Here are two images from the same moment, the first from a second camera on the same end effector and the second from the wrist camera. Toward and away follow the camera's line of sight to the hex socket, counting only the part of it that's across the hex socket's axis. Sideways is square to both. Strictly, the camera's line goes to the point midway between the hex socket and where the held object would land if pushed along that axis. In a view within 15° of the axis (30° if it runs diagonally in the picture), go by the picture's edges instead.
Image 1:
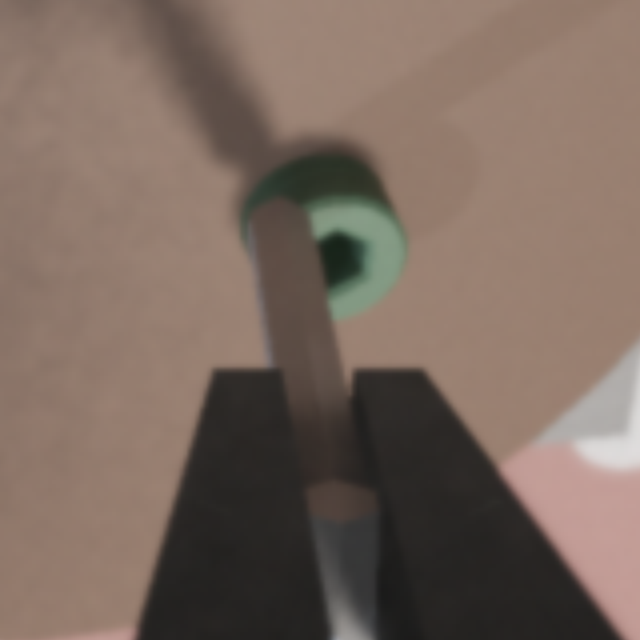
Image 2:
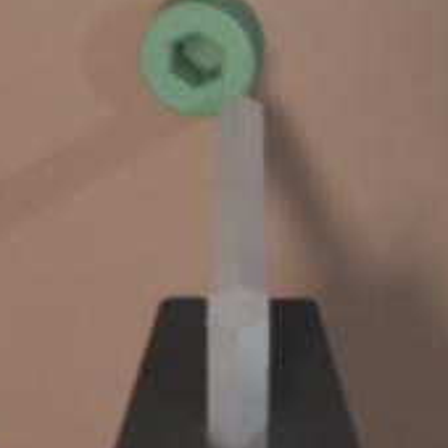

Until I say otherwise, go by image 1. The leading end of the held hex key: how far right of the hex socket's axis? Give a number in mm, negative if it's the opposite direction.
-2.1
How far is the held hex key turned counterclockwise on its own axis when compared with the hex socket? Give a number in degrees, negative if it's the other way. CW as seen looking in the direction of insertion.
1
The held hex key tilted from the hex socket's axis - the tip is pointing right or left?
right
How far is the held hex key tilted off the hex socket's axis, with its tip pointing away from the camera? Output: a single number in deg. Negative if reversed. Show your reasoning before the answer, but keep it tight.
If it were straight, the held hex key would be seen about 38° from end-on
It's seen about 22° from end-on
Its rear end leans 38 - 22 = 16° towards the camera, so its tip points away from the camera
Answer: 16
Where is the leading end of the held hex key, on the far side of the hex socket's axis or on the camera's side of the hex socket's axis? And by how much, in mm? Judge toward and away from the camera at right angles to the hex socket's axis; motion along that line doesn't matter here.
camera's side, 4.7 mm
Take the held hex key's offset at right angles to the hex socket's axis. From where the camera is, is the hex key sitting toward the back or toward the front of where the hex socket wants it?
front
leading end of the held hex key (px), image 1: [278, 226]
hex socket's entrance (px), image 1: [334, 264]
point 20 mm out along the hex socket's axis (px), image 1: [431, 484]
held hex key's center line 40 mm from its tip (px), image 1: [339, 560]
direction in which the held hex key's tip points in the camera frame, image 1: [0.00, -0.33, 0.94]
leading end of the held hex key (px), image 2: [239, 114]
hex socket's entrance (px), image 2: [194, 63]
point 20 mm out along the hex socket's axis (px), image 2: [133, 161]
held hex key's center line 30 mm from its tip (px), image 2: [237, 380]
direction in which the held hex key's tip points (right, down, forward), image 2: [0.00, -0.70, 0.71]
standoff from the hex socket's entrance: 0.6 mm
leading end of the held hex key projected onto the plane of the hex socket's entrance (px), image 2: [241, 111]
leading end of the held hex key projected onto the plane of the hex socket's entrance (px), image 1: [276, 220]
